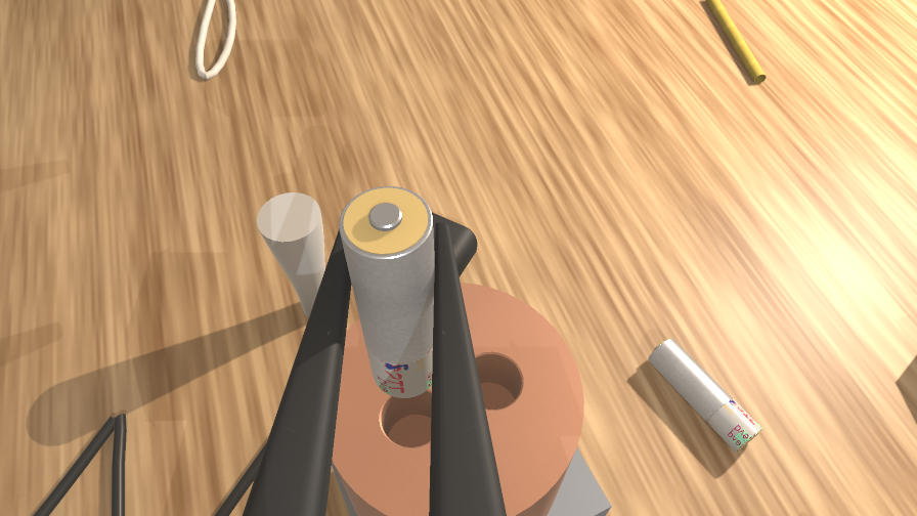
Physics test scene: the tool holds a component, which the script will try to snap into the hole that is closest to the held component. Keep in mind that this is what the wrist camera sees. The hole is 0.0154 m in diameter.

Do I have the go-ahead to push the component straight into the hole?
Yes. It's lined up and straight, so push it straight in.
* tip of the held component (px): (405, 367)
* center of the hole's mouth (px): (412, 416)
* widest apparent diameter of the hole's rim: 63 px
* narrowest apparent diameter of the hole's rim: 59 px
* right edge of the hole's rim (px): (442, 411)
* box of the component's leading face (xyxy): [372, 338, 439, 398]
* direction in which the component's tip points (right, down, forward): [0.00, 0.59, 0.81]
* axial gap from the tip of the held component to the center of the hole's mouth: 27.5 mm
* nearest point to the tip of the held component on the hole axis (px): (405, 366)
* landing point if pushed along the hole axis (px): (412, 417)
